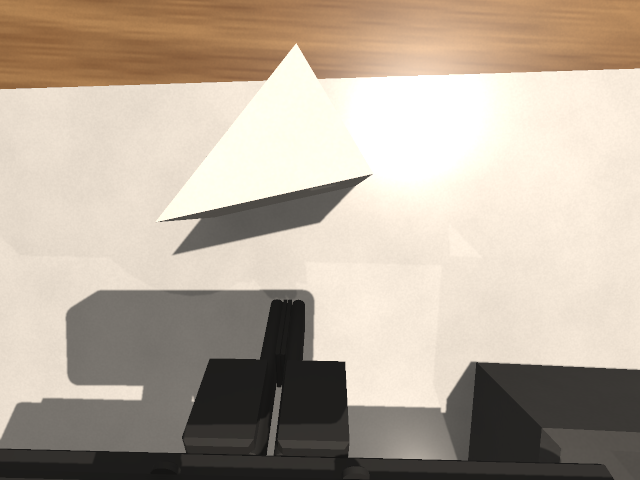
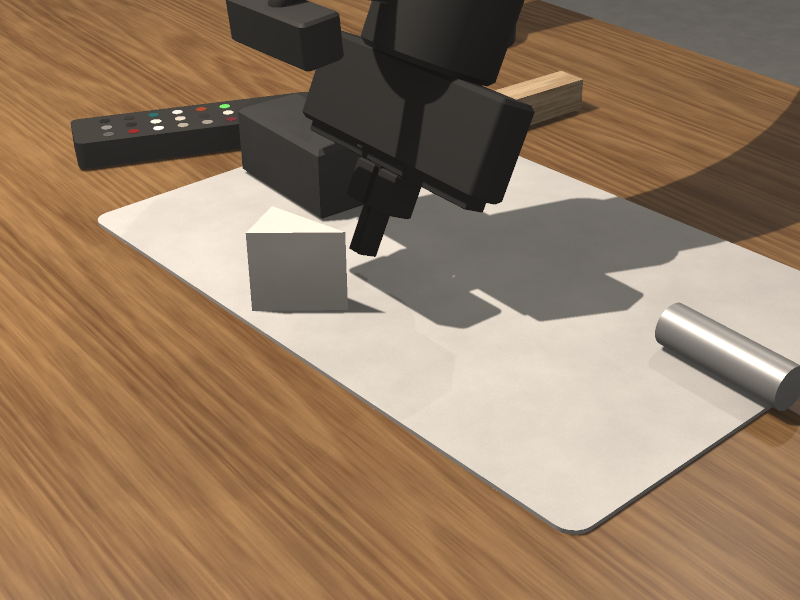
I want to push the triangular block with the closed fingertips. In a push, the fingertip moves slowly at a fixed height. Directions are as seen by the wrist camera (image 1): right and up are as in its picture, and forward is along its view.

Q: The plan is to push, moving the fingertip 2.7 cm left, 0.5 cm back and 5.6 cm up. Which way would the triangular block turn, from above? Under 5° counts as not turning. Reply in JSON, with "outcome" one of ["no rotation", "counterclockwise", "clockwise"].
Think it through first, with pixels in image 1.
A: The push goes from (288, 315) to (199, 133).
In image 1, it goes mostly up.
The center of mass is at (284, 160). Projected to the push's height, it's at (288, 165).
The push's line passes left of the center of mass.
Pushing up, left of the center of mass, turns it clockwise.
Answer: {"outcome": "clockwise"}
